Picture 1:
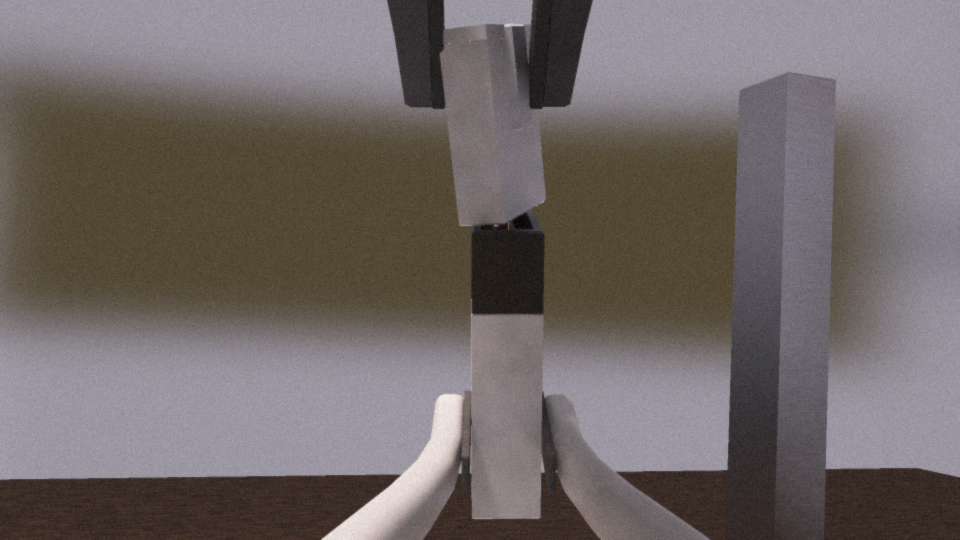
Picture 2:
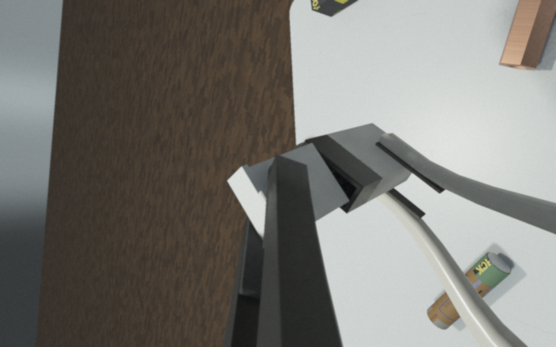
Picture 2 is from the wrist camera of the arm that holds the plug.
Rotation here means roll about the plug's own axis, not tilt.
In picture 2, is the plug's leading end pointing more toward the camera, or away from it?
Away
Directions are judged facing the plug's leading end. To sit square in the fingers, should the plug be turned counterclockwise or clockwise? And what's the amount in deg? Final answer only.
Clockwise, 22 deg
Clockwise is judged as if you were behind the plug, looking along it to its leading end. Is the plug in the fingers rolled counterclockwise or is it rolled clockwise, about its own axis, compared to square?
Clockwise
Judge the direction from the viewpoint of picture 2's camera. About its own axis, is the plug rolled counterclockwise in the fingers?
No
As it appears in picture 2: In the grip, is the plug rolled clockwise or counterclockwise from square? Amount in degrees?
Clockwise, 22 deg
